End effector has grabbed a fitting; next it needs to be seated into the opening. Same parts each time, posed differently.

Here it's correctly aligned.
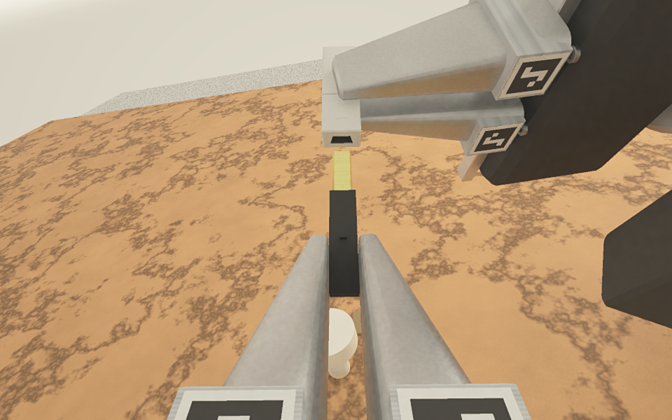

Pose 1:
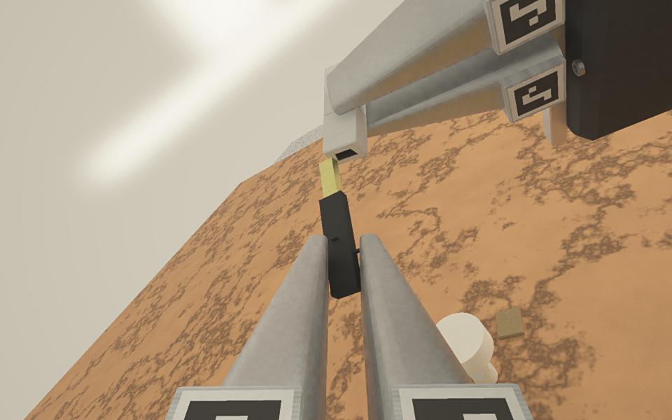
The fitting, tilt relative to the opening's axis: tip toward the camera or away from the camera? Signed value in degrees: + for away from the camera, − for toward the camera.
6

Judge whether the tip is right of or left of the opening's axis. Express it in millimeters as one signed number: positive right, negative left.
-5.7
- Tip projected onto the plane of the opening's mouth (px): (327, 157)
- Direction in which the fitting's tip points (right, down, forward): [-0.13, -0.82, 0.56]

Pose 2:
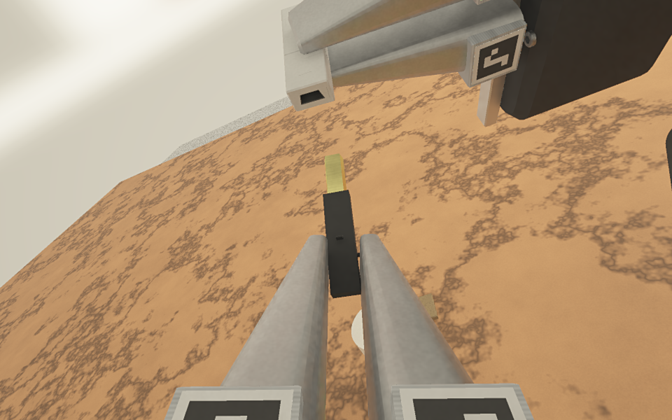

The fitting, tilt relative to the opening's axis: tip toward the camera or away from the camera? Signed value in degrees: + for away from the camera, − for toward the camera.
1

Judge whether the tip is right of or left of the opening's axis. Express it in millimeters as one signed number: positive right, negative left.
4.3
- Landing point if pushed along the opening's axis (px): (330, 135)
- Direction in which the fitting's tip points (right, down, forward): [-0.08, -0.86, 0.51]

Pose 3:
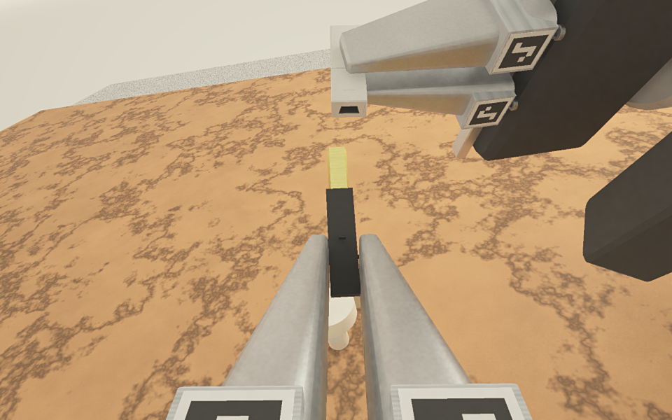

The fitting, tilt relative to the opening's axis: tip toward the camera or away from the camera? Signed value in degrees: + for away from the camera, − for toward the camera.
-3

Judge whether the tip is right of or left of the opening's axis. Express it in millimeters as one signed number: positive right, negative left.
-4.4
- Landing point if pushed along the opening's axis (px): (335, 96)
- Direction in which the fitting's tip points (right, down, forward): [-0.05, -0.91, 0.41]

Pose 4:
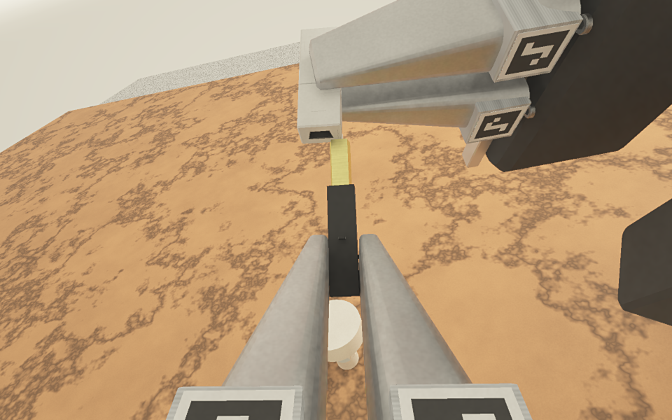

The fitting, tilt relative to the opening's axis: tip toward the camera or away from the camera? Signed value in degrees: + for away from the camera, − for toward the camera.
-9

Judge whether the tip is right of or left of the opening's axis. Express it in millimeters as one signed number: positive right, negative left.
5.5
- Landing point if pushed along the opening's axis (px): (339, 139)
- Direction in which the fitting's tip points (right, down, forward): [-0.03, -0.96, 0.27]

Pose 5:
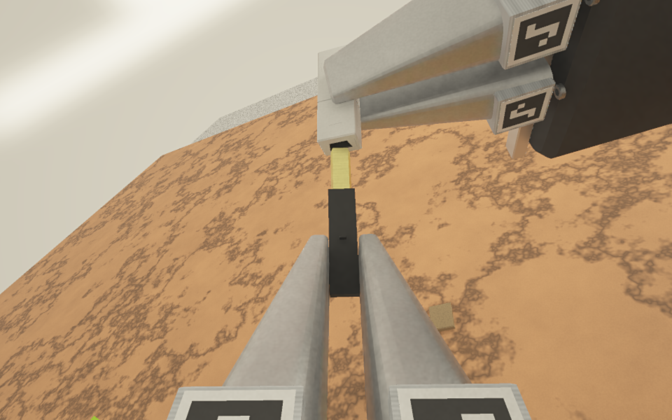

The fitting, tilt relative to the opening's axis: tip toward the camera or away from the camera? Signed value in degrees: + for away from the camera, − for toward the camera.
-2

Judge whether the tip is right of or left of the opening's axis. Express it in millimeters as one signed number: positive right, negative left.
0.1
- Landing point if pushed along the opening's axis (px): (340, 146)
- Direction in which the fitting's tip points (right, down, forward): [-0.02, -0.91, 0.42]

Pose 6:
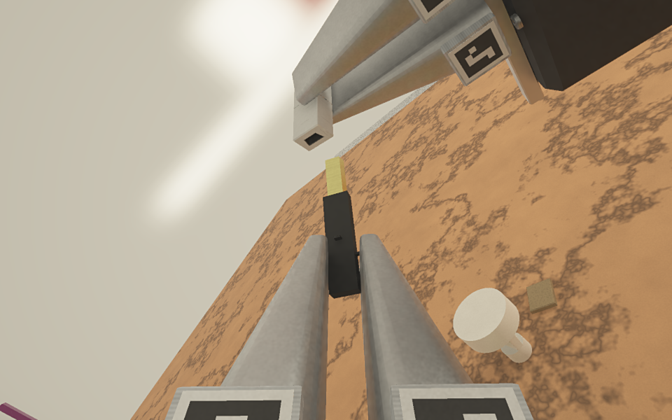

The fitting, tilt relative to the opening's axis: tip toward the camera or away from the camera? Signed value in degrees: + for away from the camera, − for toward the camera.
3

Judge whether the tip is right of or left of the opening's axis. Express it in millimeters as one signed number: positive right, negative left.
6.5
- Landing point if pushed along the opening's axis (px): (331, 125)
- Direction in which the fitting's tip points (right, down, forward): [-0.07, -0.83, 0.55]
